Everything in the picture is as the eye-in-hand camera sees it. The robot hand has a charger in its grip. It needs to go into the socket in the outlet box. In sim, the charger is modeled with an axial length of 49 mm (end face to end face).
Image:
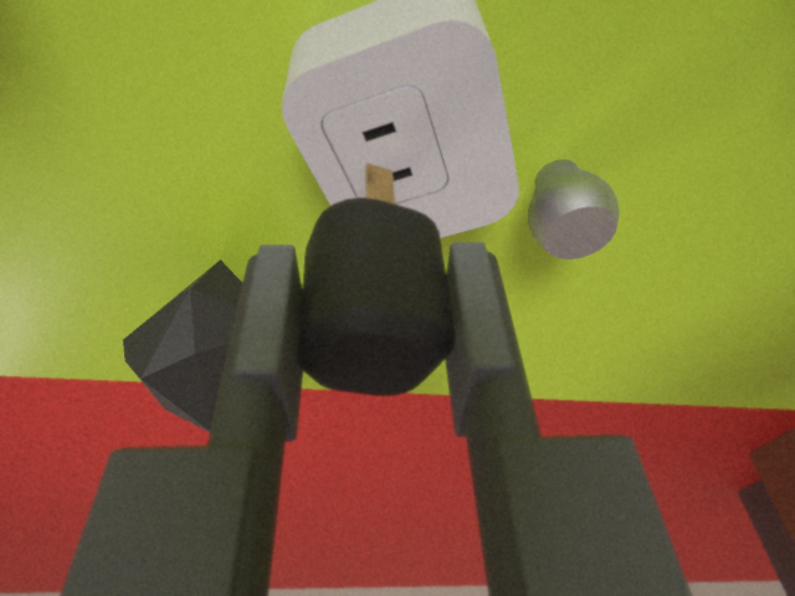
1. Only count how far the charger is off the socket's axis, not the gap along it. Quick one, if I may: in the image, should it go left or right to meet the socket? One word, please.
right
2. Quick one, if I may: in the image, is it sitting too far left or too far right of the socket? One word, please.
left
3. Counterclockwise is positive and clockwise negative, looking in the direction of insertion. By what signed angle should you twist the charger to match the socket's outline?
+41°
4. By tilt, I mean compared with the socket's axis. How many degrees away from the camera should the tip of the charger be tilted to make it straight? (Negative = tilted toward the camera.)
3°
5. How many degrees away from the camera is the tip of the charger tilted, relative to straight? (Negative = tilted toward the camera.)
-3°
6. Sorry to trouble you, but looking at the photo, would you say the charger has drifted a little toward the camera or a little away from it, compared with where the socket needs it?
away
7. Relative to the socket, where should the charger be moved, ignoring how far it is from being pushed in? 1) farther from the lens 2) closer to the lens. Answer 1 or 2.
2
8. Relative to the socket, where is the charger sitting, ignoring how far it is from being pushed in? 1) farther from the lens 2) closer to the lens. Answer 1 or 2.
1
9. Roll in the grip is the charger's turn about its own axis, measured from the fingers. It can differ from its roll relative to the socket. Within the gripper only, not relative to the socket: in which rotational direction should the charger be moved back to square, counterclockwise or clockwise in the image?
Counterclockwise
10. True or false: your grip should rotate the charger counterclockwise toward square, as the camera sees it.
True
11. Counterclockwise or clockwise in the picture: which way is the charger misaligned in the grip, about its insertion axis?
clockwise
